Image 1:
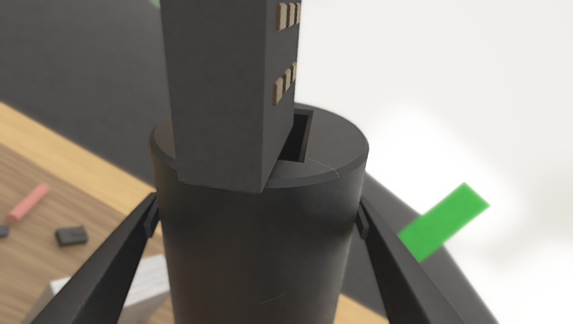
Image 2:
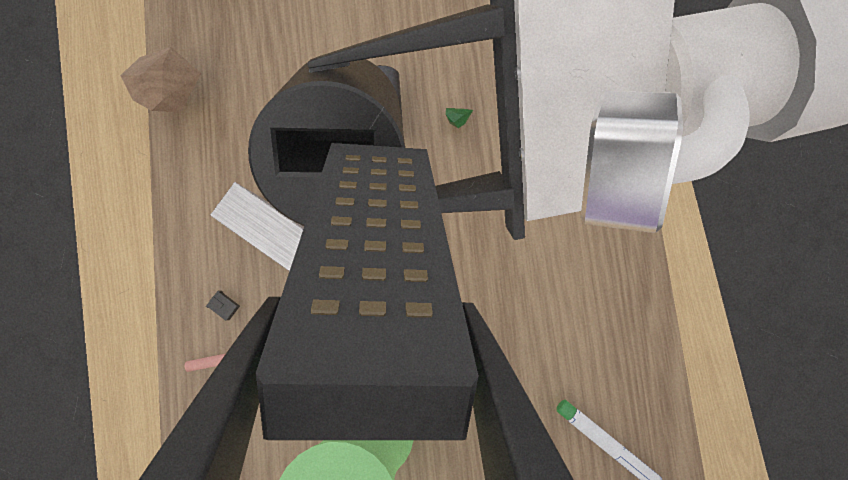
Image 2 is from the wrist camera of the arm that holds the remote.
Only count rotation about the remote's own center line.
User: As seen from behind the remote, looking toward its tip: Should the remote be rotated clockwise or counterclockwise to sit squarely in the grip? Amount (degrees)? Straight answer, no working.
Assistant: 0°
